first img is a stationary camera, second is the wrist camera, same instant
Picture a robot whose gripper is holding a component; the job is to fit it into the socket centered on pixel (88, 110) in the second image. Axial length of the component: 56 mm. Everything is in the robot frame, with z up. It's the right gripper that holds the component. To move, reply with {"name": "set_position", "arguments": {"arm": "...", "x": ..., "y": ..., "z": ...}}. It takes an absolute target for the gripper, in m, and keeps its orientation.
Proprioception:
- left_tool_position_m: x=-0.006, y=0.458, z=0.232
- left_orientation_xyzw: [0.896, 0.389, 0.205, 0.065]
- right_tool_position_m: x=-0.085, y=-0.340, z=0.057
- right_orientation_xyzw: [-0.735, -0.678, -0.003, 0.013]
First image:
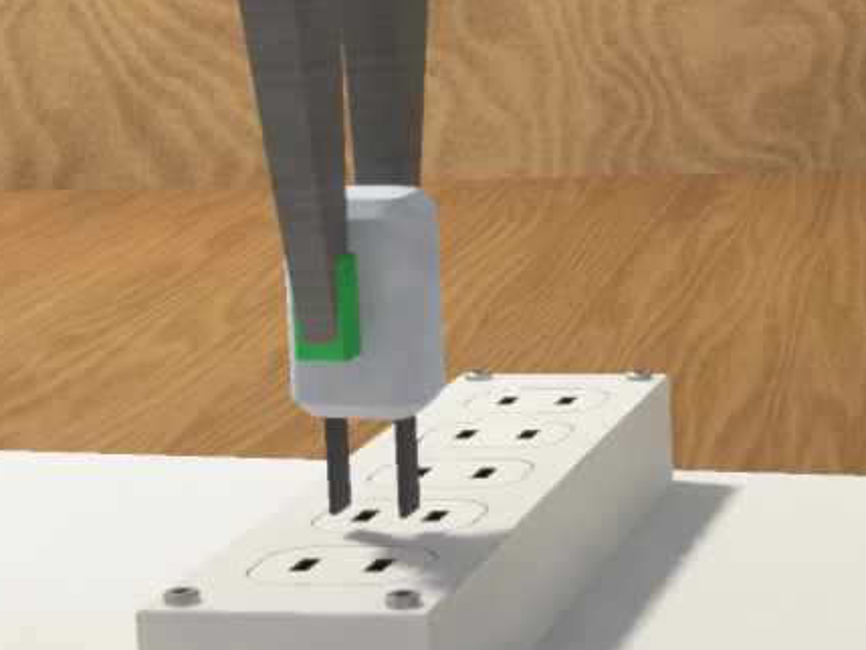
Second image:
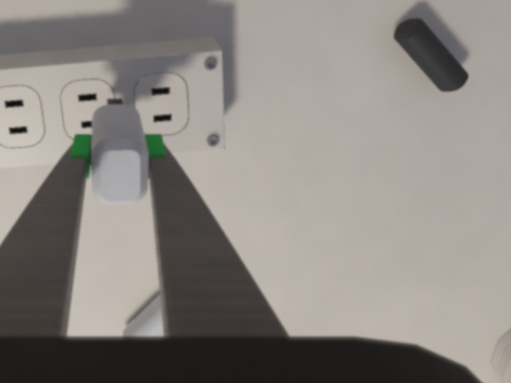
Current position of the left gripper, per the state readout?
x=-0.006, y=0.458, z=0.232

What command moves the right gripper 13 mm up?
{"name": "set_position", "arguments": {"arm": "right", "x": -0.085, "y": -0.340, "z": 0.070}}
